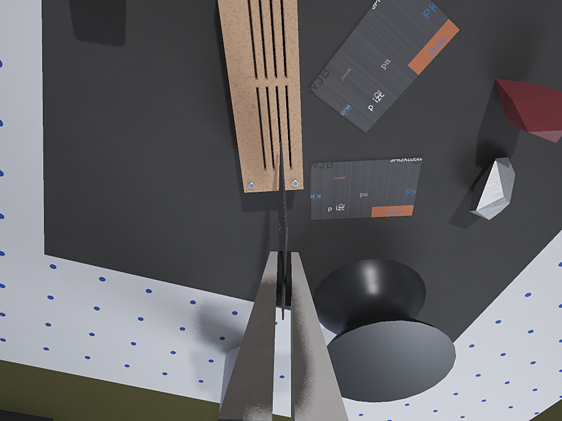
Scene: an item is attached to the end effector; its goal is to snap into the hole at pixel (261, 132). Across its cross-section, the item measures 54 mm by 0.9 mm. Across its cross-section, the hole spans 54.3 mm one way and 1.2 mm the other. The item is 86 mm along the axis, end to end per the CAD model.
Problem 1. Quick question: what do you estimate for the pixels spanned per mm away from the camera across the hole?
1.5

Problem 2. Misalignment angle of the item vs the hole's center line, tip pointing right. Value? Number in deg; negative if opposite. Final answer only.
-1

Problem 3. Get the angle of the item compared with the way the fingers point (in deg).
2

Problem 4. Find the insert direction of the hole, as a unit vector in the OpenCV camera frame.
[-0.01, -0.56, 0.83]

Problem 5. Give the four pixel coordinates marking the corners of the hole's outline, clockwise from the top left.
(256, 89), (258, 89), (266, 169), (264, 170)

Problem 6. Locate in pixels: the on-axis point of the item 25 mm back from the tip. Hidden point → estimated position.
(280, 202)

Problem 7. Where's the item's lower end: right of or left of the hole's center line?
right

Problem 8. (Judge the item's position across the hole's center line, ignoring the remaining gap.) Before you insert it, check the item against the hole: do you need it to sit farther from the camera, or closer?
Closer

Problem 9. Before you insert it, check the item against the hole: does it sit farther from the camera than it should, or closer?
Farther

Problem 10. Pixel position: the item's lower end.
(279, 181)

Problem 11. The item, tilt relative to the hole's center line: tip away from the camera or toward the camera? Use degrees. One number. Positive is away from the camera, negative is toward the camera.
1

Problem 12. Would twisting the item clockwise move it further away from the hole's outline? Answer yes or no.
Yes

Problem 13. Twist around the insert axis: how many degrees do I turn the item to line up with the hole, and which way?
5°, counterclockwise

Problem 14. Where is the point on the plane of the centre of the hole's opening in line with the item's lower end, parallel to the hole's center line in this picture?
(279, 171)

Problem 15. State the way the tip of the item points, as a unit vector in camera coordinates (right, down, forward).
[-0.03, -0.55, 0.83]

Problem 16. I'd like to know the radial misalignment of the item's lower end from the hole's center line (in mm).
29
